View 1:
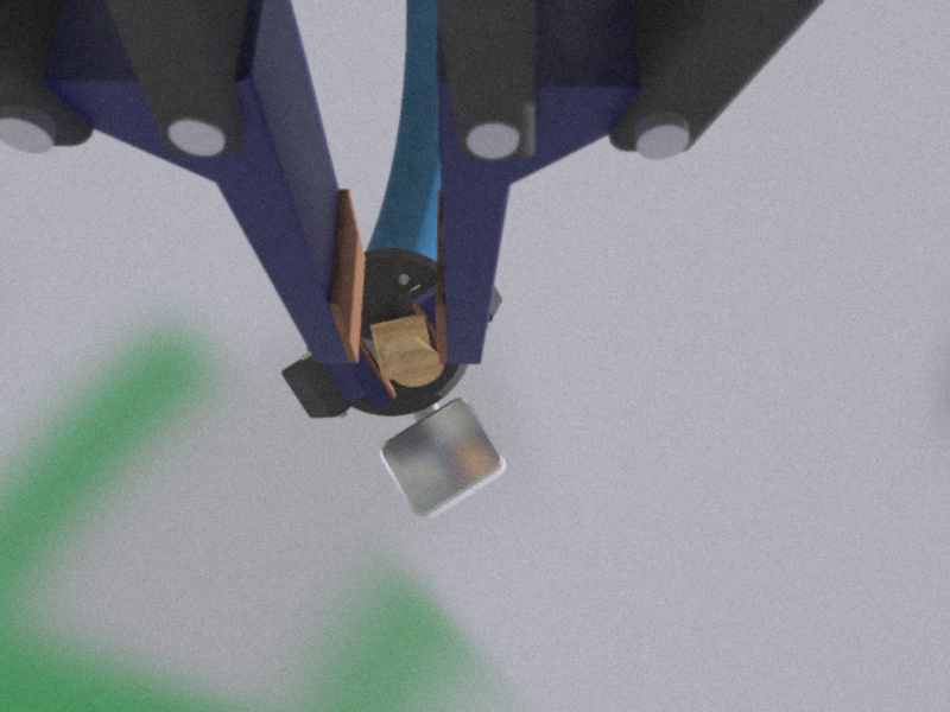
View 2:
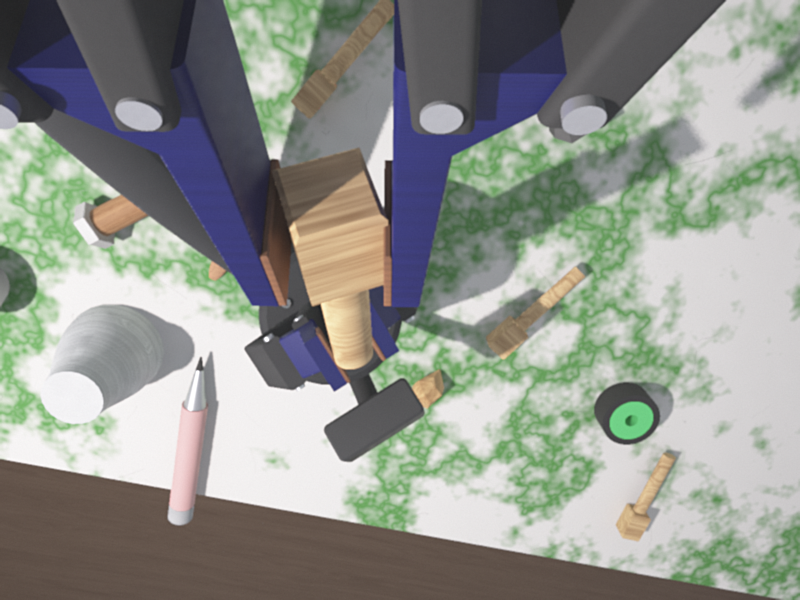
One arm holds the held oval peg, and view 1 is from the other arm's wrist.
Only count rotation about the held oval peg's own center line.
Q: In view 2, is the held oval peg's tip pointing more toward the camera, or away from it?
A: Away
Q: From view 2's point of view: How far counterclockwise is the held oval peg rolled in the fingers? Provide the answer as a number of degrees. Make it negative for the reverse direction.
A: 19
